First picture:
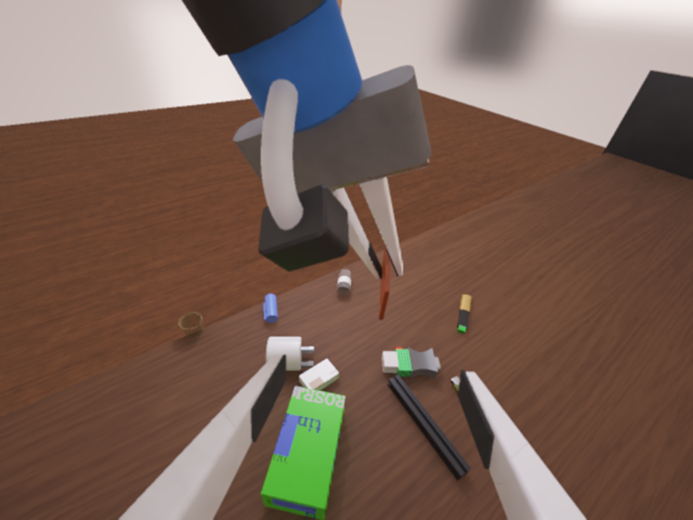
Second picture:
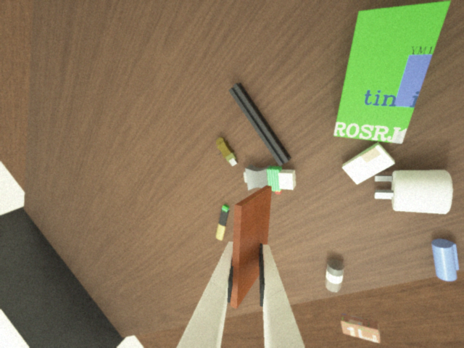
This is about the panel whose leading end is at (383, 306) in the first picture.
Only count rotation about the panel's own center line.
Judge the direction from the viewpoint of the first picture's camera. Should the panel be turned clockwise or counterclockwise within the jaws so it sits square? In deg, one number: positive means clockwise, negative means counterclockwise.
-23

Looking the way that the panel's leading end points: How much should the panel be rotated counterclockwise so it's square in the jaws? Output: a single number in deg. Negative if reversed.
-23

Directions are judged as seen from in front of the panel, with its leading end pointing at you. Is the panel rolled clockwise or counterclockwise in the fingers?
clockwise
